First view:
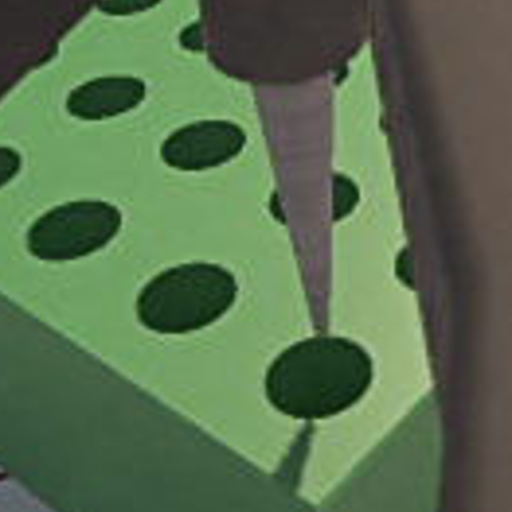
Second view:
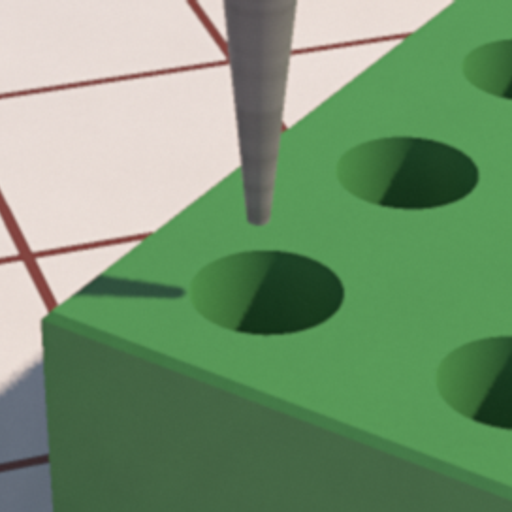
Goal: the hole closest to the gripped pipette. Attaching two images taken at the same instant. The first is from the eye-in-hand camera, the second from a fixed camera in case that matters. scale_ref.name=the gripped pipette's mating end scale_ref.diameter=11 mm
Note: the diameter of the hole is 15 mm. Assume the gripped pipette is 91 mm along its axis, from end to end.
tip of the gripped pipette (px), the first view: [322, 331]
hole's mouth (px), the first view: [318, 375]
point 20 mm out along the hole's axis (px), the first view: [304, 262]
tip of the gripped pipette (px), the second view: [258, 219]
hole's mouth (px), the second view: [266, 291]
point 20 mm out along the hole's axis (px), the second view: [268, 105]
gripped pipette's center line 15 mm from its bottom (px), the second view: [259, 74]
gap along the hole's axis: 9.0 mm
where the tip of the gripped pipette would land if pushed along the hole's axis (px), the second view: [257, 300]
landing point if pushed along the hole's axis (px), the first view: [328, 381]
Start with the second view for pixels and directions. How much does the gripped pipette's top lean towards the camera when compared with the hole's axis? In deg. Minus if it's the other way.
0
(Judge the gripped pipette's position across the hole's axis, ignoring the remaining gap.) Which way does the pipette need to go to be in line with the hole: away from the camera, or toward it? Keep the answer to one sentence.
It needs to go away from the camera.
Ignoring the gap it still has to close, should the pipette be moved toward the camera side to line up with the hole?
No
